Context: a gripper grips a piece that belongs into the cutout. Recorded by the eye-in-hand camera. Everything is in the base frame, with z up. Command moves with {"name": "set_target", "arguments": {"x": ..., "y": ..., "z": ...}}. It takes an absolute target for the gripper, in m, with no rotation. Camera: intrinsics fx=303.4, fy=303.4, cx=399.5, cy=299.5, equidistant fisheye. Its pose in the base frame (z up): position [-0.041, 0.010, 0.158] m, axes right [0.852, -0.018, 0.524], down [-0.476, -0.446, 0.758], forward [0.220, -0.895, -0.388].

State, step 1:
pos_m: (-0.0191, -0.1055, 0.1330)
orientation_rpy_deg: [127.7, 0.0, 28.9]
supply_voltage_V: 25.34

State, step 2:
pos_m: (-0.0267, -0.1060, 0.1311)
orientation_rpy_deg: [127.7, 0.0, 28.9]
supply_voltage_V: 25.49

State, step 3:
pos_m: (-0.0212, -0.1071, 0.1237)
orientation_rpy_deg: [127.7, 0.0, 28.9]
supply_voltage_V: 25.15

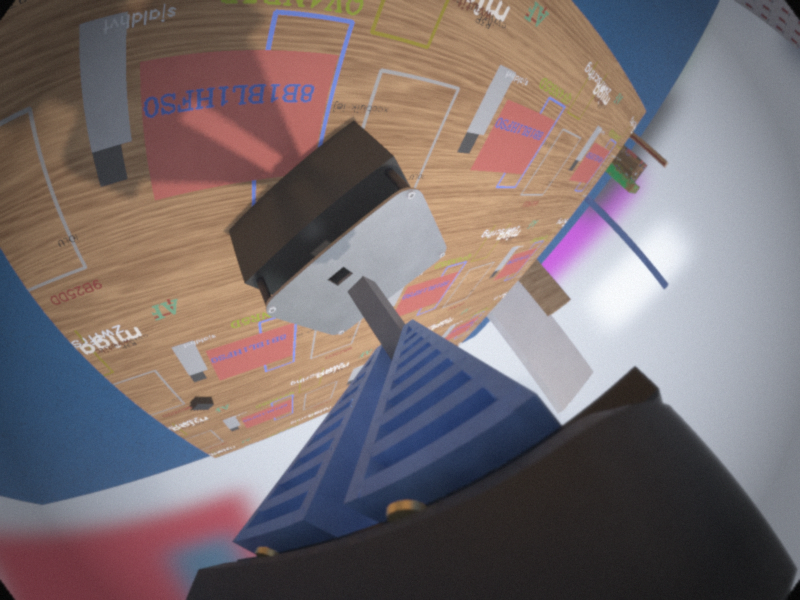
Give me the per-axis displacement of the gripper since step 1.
(-0.0021, -0.0016, -0.0093)

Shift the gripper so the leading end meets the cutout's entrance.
{"name": "set_target", "arguments": {"x": -0.0249, "y": -0.1277, "z": 0.1004}}

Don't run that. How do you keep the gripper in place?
{"name": "set_target", "arguments": {"x": -0.0212, "y": -0.1071, "z": 0.1237}}
